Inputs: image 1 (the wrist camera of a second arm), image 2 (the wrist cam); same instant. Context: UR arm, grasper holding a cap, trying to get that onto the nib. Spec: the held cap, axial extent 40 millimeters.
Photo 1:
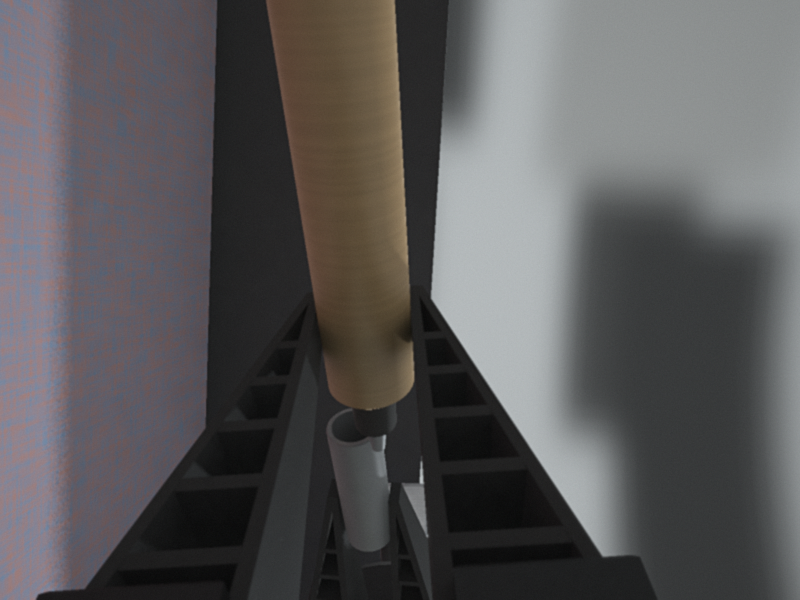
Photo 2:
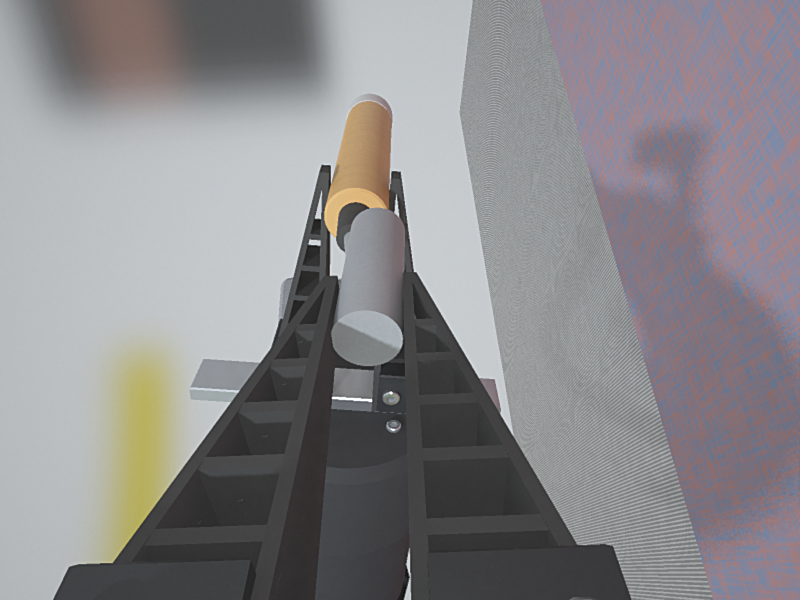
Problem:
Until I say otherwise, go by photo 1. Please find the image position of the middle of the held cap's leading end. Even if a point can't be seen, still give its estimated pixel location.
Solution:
(353, 425)

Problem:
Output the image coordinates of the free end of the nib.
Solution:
(378, 446)

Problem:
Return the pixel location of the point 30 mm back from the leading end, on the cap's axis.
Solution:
(366, 507)

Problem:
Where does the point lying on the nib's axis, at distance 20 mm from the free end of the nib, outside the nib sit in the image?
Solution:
(384, 504)

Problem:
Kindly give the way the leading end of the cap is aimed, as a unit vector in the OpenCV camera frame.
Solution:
[-0.07, -0.84, -0.53]

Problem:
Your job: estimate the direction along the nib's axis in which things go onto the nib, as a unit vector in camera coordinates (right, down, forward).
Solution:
[-0.05, -0.84, -0.53]

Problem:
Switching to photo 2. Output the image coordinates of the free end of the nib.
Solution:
(351, 255)

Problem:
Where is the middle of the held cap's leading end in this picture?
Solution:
(377, 231)

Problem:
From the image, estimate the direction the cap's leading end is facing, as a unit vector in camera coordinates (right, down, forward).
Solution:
[0.02, -0.58, 0.81]

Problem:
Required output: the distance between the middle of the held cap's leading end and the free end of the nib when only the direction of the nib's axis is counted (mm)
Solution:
0.3 mm

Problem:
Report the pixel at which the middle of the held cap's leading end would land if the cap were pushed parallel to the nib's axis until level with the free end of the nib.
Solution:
(378, 231)

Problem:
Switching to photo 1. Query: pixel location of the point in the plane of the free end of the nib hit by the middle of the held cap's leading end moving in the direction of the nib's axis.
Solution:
(353, 424)

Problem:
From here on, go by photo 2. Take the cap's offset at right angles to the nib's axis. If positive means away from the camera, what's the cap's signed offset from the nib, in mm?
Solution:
-7.5 mm
